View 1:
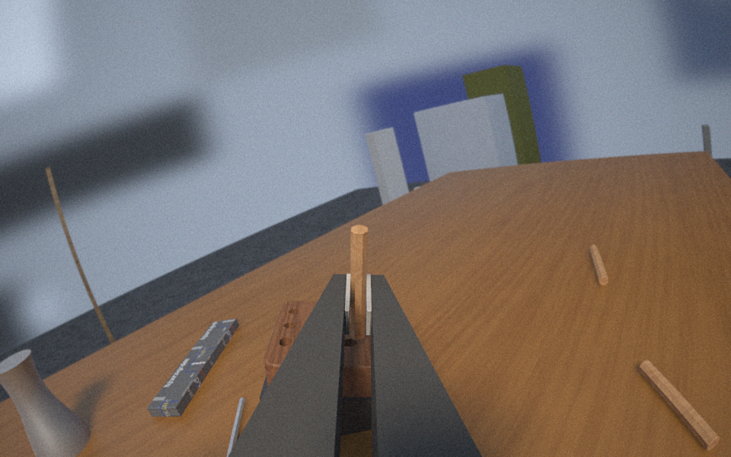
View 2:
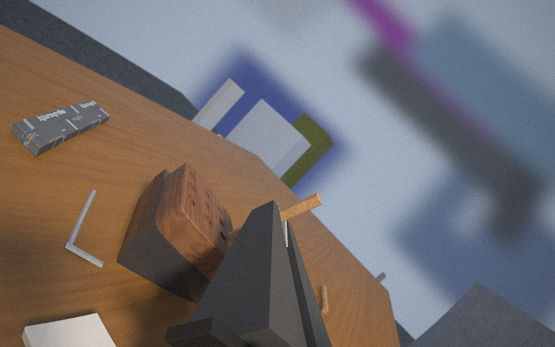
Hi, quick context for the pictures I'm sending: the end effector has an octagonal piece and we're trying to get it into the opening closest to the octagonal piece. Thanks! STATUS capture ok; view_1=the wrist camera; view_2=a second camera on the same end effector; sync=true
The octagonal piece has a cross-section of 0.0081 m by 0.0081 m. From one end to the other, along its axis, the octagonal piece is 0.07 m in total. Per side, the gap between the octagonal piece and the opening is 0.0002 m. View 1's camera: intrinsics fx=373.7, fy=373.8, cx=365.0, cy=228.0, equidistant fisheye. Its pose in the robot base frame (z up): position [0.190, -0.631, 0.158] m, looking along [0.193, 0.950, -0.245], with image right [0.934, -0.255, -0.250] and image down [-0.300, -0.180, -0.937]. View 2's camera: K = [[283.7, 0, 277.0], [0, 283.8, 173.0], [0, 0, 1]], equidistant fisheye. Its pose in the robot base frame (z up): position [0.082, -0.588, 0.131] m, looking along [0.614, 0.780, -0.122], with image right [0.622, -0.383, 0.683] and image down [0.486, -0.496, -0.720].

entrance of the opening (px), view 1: x=349, y=342
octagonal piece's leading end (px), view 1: x=357, y=335
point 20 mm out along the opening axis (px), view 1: x=349, y=312
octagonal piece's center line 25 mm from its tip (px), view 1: x=358, y=302
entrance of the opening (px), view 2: x=223, y=236
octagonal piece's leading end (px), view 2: x=232, y=237
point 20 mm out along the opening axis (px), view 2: x=246, y=222
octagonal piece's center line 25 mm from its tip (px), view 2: x=261, y=224
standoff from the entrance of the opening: 4 mm
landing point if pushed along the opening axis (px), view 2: x=227, y=240
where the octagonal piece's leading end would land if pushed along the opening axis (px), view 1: x=357, y=341
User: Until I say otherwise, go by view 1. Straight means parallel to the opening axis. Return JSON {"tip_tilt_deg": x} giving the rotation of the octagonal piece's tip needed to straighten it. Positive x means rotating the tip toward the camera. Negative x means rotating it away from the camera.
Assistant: {"tip_tilt_deg": 14.5}
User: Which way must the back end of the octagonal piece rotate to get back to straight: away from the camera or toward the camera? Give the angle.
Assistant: Away from the camera, 14.5°
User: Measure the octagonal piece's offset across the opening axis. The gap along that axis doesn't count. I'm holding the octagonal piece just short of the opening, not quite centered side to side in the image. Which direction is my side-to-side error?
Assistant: Rightward.
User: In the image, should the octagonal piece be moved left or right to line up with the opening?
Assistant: Left
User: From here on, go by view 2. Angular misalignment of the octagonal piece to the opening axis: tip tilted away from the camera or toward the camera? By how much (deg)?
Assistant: away, 12.6 degrees
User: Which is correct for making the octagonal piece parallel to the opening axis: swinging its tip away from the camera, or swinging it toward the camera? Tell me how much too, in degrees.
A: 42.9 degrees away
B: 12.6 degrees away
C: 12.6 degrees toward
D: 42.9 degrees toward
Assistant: C
